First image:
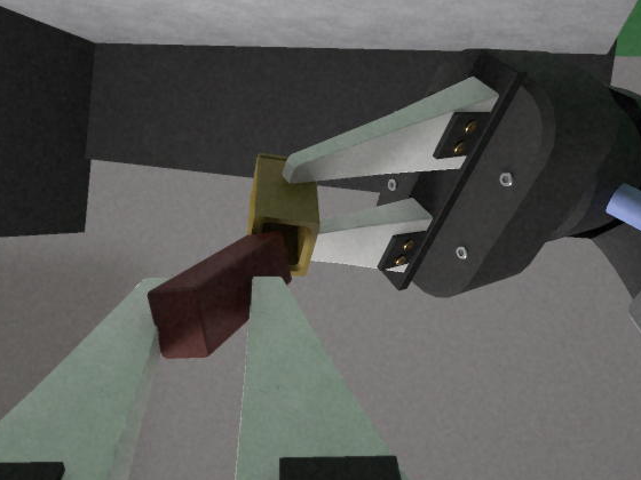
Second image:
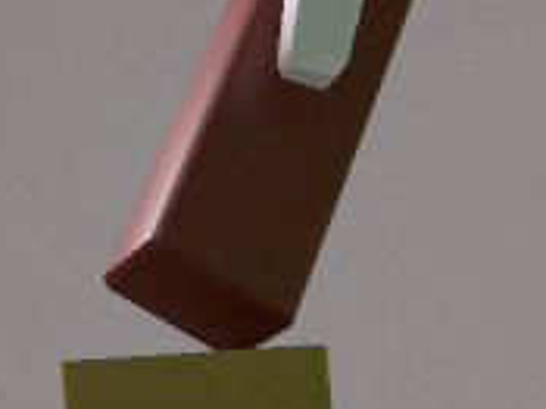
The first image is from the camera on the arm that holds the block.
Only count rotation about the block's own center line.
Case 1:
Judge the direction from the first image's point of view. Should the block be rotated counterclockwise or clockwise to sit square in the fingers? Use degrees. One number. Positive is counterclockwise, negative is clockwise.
-11.4
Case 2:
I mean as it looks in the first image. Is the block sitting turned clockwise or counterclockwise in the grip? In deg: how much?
11.4 degrees counterclockwise
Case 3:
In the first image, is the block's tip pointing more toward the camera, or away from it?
away
